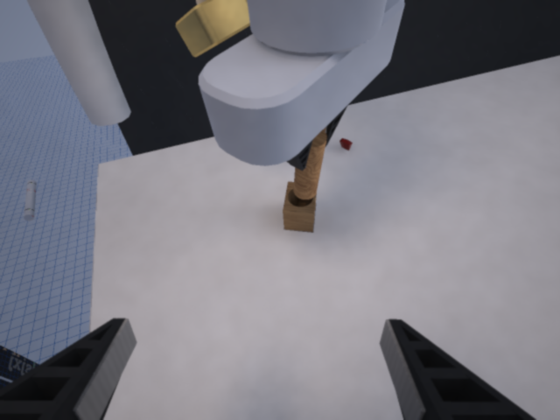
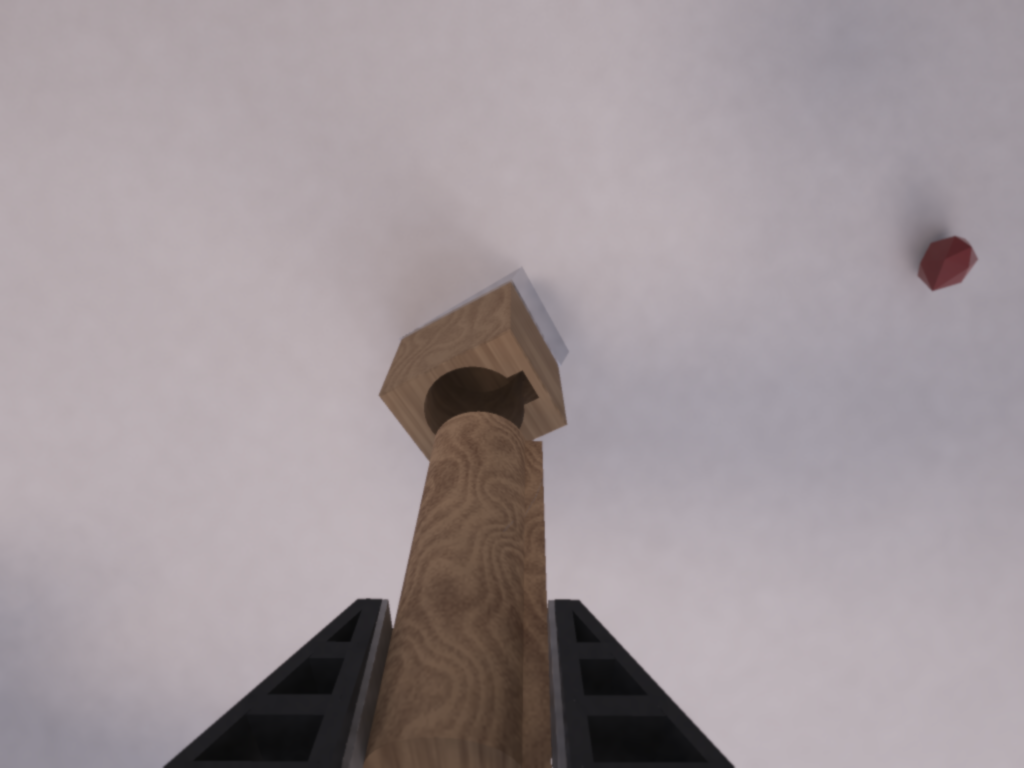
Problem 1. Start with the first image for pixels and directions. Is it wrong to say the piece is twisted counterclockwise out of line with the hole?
Yes
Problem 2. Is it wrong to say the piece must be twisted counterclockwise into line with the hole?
No
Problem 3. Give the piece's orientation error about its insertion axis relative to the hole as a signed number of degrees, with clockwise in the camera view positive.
29°
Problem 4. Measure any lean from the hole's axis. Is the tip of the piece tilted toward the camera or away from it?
away
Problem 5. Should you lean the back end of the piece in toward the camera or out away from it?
away
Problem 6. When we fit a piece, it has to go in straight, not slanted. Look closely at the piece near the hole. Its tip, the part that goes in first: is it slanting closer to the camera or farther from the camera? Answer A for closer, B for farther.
B
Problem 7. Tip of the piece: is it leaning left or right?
Left.
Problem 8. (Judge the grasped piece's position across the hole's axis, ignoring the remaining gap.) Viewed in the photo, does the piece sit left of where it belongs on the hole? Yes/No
No
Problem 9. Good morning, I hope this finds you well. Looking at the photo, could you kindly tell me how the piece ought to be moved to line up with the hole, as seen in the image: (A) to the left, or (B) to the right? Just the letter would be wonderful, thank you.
A
